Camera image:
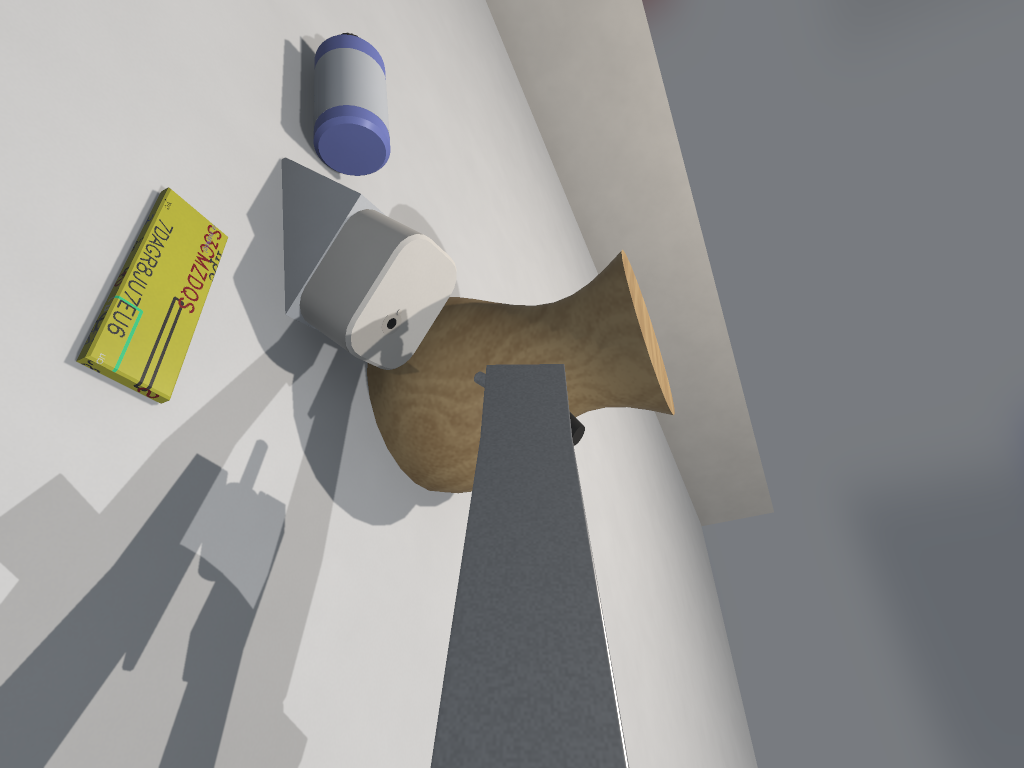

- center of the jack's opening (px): (391, 323)
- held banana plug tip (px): (477, 376)
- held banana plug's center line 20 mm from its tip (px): (524, 404)
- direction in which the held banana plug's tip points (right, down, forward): [-0.75, -0.43, 0.50]
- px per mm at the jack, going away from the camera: 1.9
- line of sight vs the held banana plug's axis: 56°
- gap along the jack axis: 41.6 mm
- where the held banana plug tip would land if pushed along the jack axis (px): (393, 322)
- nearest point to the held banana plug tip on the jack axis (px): (475, 377)

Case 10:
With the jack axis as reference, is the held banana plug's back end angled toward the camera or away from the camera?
toward

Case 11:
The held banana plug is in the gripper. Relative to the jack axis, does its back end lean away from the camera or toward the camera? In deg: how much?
2° toward

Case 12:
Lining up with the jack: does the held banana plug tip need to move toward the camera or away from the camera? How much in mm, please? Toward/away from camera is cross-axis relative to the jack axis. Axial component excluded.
0.7 mm toward

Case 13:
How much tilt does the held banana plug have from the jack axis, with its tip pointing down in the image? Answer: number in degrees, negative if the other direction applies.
+2

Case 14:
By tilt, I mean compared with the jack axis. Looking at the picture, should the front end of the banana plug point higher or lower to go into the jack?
higher
